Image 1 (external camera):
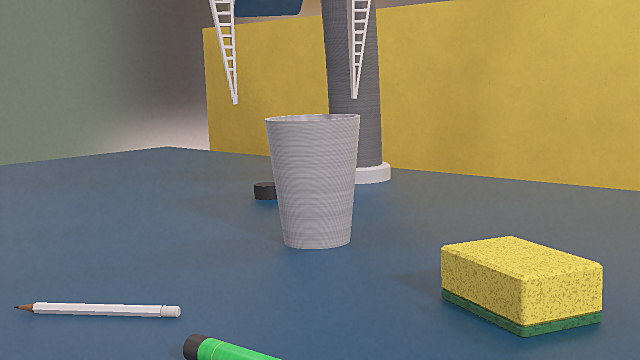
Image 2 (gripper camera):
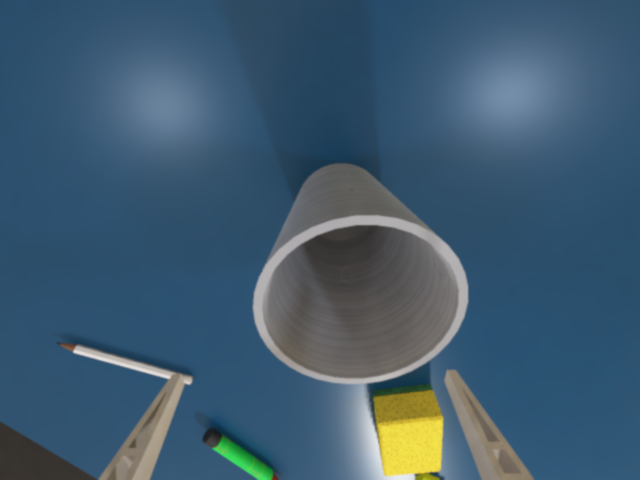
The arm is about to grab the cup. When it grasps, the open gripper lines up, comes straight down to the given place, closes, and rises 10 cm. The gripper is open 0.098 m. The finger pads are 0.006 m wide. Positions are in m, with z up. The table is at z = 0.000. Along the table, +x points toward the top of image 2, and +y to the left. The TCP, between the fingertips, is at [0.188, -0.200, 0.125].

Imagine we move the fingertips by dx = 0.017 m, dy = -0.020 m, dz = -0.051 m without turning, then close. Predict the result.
It's held firmly, and lifts cleanly.

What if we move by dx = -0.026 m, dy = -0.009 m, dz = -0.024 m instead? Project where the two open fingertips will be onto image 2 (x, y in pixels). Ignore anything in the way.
[231, 373] and [437, 370]

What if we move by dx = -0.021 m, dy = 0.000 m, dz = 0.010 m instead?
[184, 440] and [445, 435]
